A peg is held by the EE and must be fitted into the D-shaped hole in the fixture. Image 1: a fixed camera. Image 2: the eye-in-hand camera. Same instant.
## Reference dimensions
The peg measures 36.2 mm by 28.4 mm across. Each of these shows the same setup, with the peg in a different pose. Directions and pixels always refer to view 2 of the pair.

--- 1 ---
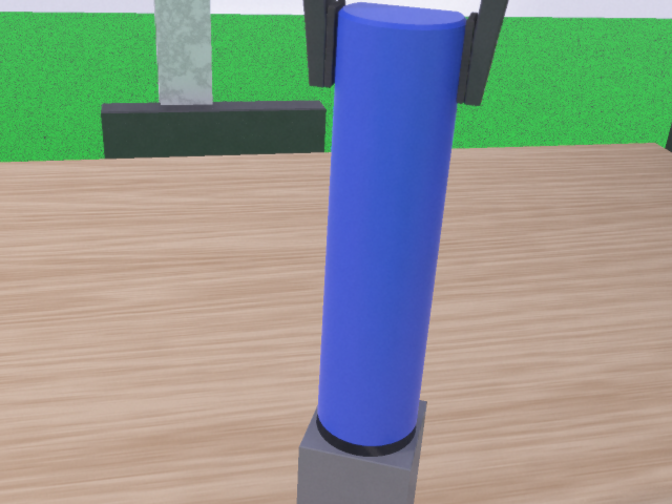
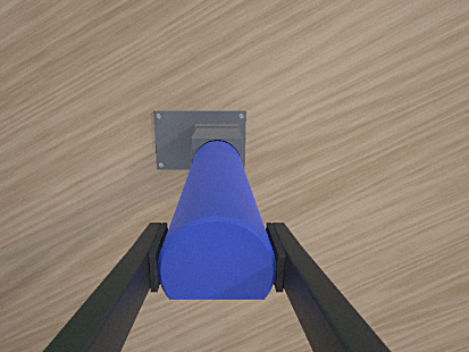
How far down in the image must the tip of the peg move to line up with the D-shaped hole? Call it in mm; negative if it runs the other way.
0.0

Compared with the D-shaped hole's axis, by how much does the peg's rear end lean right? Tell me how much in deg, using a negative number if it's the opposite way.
0
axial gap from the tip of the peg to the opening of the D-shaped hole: 3.6 mm

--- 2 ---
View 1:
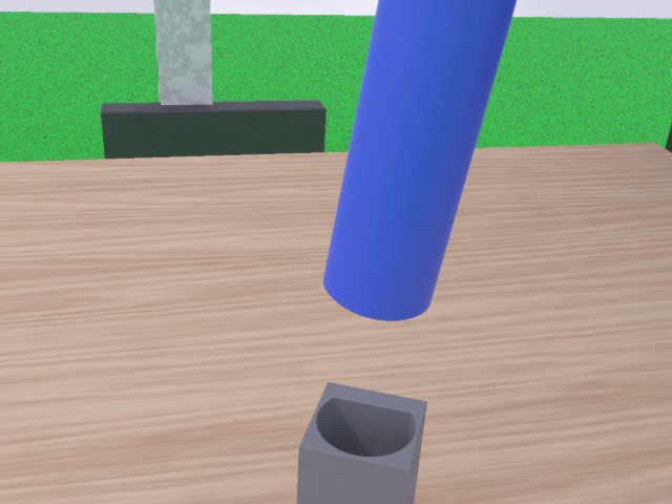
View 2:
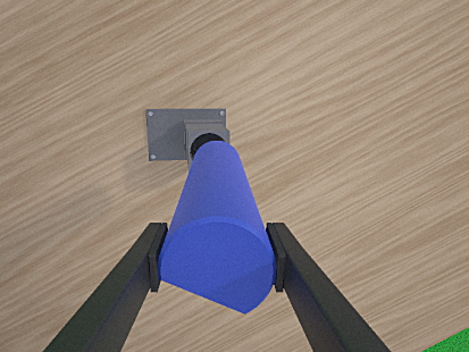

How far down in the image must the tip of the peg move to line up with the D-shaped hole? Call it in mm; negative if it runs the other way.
3.0

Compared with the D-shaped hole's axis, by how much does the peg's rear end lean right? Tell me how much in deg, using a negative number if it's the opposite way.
-7
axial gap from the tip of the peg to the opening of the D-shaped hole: 57.2 mm

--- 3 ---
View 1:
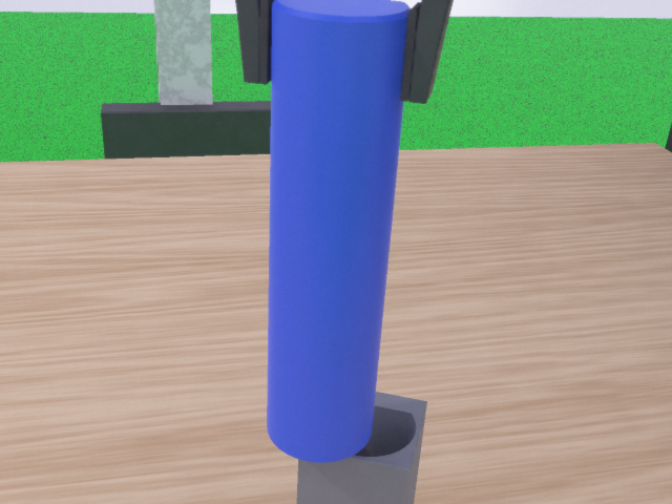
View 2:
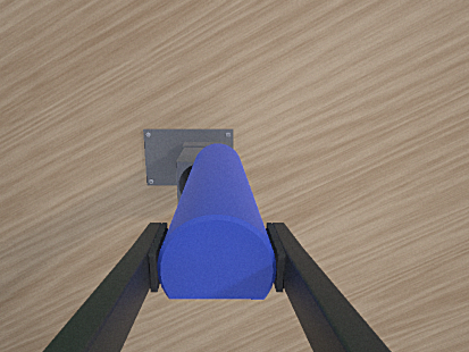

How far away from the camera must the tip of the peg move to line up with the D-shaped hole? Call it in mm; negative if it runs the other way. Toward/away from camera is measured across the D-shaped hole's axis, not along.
18.8

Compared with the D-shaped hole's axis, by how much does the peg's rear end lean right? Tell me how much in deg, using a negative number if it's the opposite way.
0
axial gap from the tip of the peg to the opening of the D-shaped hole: 8.0 mm

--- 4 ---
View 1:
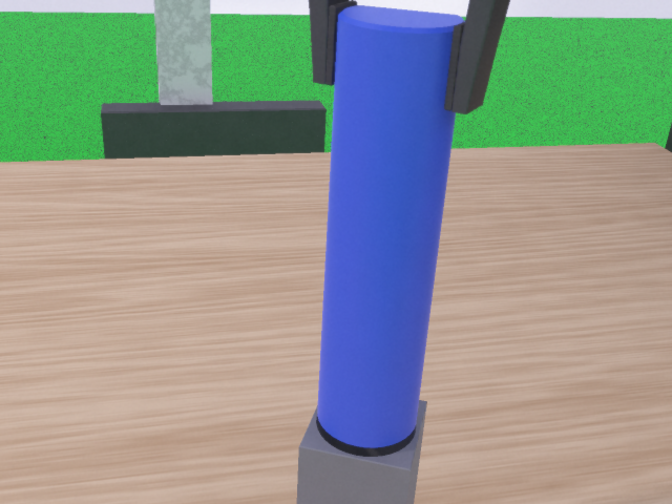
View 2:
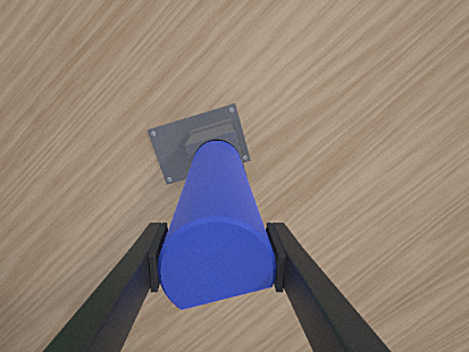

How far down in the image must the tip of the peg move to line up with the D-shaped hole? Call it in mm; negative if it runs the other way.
-0.2

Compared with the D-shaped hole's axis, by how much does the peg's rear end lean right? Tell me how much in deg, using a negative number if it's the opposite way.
0
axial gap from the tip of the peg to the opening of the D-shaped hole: 2.6 mm

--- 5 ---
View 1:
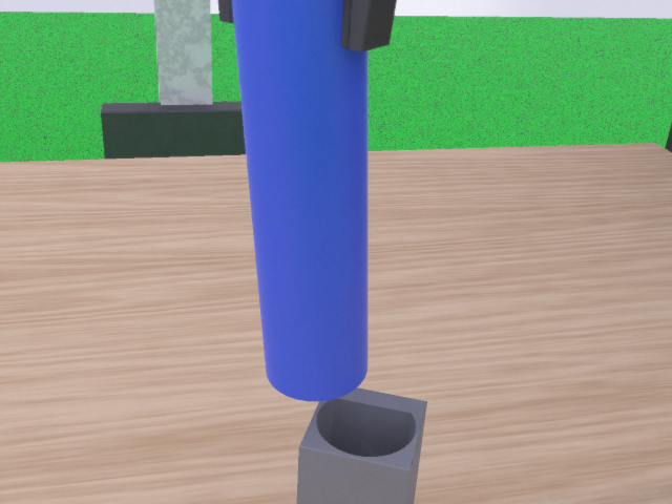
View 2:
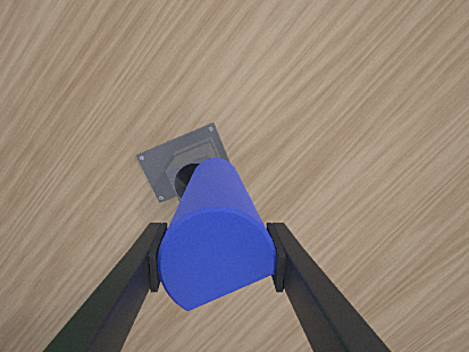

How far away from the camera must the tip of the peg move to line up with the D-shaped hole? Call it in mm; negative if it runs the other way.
11.3
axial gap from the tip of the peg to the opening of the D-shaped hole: 20.9 mm
